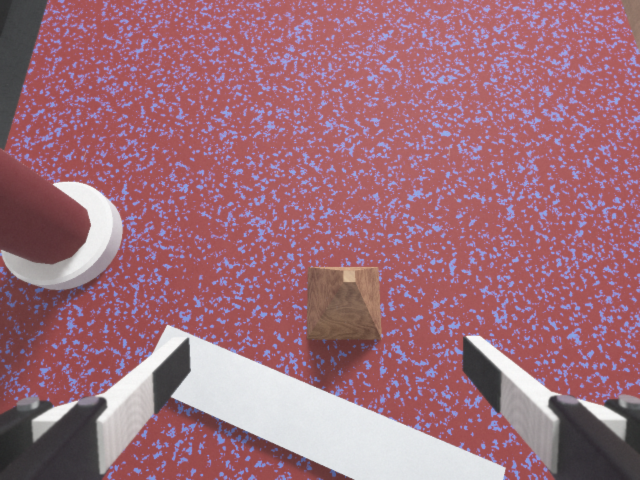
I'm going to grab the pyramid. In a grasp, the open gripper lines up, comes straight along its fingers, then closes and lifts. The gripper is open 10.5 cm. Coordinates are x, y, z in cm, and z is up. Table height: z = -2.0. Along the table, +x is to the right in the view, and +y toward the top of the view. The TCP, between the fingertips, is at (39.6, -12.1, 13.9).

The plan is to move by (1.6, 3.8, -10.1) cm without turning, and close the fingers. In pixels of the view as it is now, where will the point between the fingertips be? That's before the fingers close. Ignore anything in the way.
(349, 303)

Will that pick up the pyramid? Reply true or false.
true

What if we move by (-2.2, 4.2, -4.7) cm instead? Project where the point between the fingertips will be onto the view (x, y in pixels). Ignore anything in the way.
(283, 277)

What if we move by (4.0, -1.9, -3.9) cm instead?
(413, 402)
